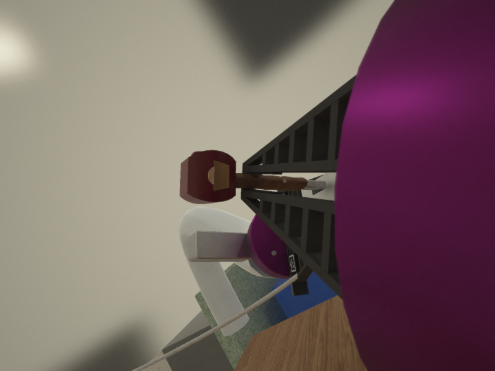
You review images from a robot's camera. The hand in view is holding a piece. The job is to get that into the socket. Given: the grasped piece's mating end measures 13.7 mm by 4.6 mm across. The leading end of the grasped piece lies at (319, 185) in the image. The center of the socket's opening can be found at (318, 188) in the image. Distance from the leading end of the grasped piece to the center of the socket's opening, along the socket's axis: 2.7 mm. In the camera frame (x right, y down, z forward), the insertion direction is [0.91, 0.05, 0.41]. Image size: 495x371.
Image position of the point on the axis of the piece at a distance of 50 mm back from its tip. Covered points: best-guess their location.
(243, 181)

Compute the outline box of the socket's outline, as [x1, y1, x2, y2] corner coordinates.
[311, 180, 326, 195]

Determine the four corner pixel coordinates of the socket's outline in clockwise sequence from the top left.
(311, 188), (324, 180), (326, 188), (312, 195)

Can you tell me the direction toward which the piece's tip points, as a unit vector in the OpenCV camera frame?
[0.91, 0.05, 0.41]

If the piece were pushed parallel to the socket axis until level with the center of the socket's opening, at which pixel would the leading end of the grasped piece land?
(322, 185)

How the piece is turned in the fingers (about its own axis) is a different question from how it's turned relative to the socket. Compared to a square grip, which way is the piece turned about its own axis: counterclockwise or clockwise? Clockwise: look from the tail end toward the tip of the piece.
counterclockwise

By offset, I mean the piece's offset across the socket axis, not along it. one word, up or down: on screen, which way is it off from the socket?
up

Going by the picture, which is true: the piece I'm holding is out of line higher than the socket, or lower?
higher

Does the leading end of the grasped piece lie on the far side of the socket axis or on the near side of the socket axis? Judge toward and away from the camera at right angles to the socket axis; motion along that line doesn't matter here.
near side

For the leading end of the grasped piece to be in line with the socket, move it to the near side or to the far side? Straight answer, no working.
far side

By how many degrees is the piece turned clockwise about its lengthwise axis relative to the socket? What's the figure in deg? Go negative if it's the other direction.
15

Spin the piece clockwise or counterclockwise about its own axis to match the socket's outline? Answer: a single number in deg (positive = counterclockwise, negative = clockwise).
15
